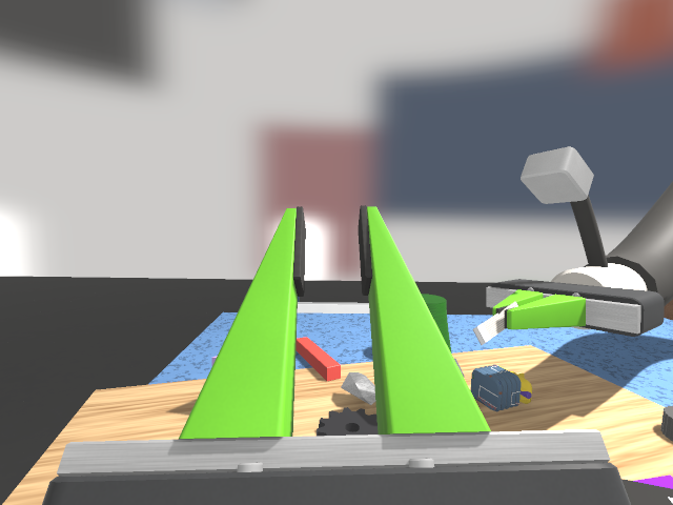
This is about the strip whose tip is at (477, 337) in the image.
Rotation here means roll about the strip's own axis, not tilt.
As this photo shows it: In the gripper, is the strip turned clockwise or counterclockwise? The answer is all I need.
Counterclockwise
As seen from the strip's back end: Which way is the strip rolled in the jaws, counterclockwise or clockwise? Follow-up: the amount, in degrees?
22.0° clockwise
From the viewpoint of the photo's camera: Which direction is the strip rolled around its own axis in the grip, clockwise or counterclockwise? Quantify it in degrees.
22.0° counterclockwise
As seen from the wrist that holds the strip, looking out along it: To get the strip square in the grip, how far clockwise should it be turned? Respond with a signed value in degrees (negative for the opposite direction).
-22.0
